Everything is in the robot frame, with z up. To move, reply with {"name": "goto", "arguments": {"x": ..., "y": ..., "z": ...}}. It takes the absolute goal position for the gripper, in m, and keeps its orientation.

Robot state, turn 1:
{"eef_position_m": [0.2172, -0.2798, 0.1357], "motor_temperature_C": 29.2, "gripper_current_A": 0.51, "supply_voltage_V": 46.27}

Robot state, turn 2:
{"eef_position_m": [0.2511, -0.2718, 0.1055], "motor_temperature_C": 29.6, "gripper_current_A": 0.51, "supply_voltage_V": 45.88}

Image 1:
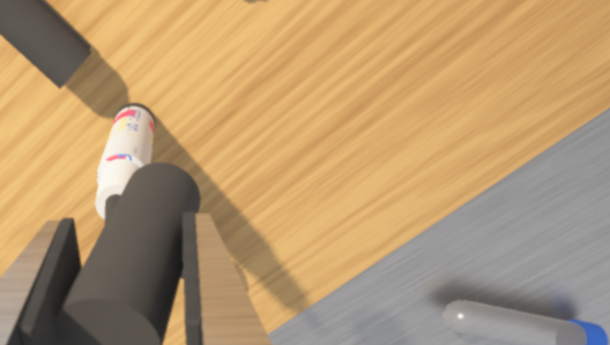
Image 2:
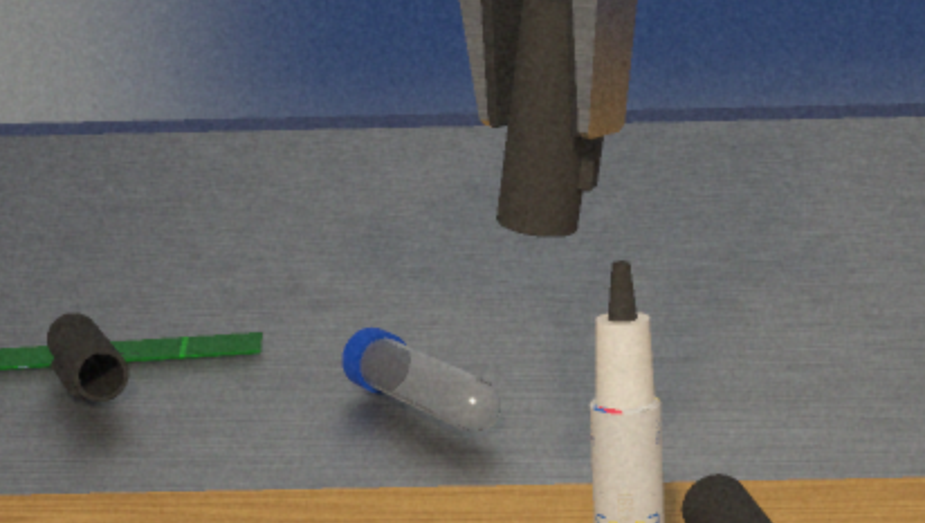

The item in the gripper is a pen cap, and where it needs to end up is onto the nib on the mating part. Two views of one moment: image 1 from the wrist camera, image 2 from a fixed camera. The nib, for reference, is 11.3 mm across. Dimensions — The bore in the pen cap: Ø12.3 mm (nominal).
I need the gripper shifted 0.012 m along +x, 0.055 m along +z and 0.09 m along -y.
{"name": "goto", "arguments": {"x": 0.2631, "y": -0.3618, "z": 0.1605}}
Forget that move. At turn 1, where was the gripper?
[0.2172, -0.2798, 0.1357]
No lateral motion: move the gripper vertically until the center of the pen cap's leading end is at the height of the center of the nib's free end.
{"name": "goto", "arguments": {"x": 0.2511, "y": -0.2718, "z": 0.0979}}
